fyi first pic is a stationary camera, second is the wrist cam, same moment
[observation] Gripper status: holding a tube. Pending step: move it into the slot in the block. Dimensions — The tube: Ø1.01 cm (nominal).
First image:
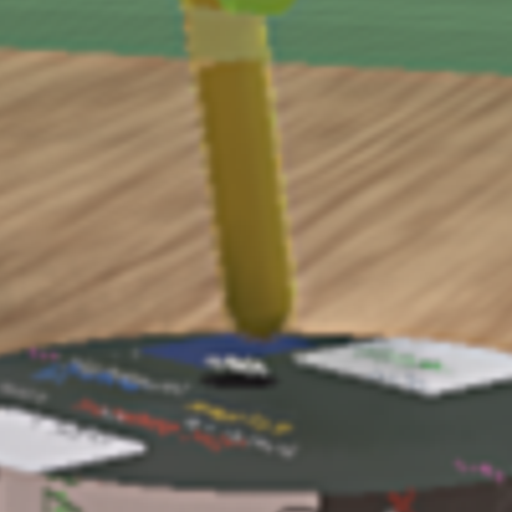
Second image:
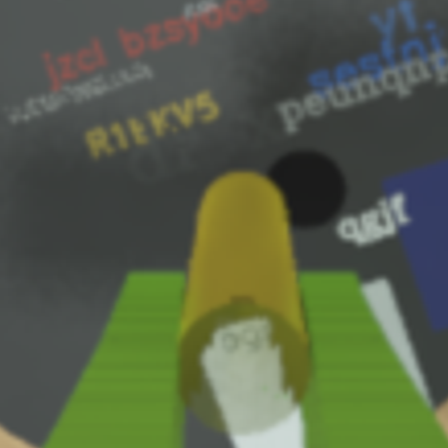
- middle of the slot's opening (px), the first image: (238, 380)
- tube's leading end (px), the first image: (264, 342)
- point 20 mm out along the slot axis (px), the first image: (242, 232)
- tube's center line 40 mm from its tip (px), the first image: (226, 40)
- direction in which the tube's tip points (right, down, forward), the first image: [0.16, 0.95, 0.27]
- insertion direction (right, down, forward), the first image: [0.02, 0.95, 0.31]
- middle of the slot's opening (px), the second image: (304, 189)
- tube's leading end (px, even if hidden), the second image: (242, 205)
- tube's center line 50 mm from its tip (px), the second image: (242, 313)
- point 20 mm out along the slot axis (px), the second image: (299, 241)
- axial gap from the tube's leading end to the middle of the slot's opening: 7 mm
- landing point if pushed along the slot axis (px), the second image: (246, 189)
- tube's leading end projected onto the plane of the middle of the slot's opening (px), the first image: (262, 392)
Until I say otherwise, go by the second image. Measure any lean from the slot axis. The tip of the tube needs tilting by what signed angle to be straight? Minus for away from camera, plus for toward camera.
+8°
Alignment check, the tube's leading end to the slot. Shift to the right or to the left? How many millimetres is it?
right, 7 mm
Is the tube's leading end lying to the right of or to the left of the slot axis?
left
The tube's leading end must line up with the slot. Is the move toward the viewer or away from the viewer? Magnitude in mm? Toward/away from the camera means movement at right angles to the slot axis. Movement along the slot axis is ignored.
toward, 1 mm
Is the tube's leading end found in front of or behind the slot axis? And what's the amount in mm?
behind, 1 mm
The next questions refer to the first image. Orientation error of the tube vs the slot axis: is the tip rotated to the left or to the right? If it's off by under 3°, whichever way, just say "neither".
right
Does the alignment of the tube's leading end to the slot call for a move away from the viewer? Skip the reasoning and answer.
yes
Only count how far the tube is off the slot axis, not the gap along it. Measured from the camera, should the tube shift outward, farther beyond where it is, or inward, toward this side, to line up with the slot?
Outward
